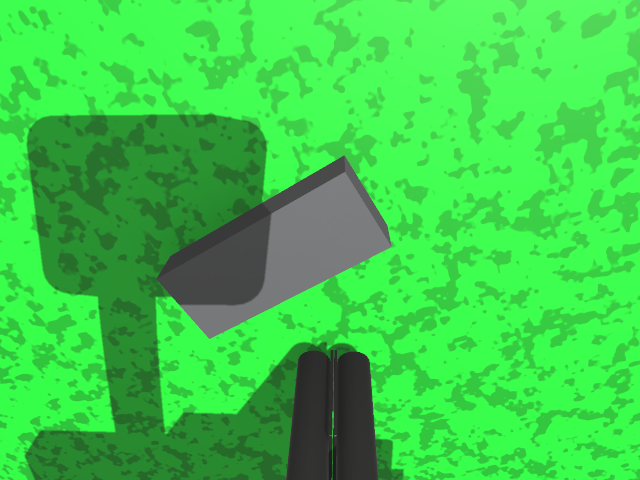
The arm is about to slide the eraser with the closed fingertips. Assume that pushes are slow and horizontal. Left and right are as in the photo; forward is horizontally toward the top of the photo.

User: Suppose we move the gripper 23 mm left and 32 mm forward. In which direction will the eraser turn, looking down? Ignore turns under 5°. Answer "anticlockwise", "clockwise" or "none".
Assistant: clockwise

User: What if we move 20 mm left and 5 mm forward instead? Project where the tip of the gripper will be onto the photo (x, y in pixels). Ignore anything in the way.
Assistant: (257, 360)
